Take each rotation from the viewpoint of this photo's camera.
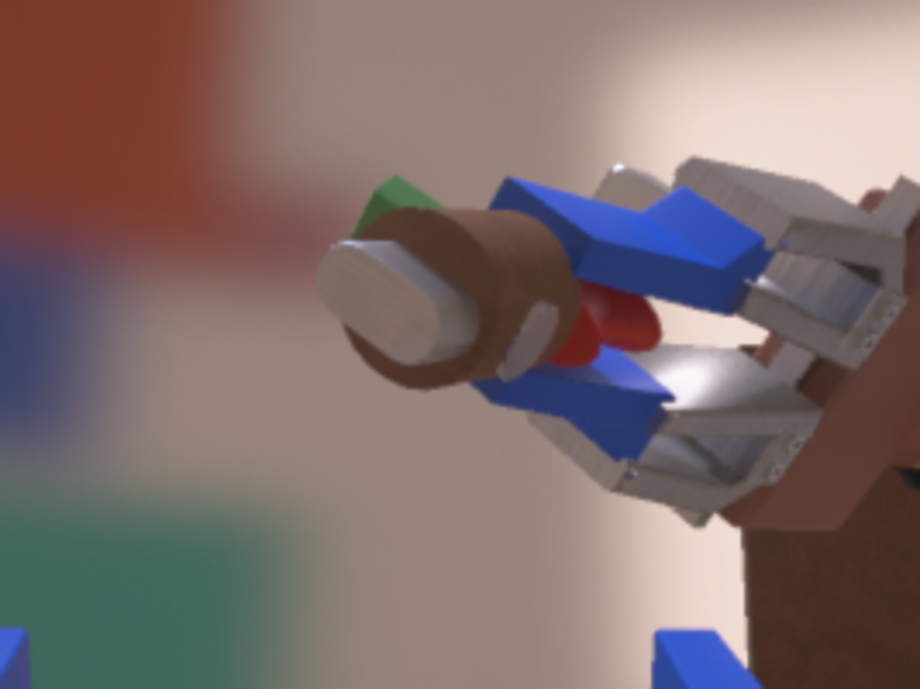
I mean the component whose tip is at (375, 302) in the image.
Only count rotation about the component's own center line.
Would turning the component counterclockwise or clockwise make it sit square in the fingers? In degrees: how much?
0 deg
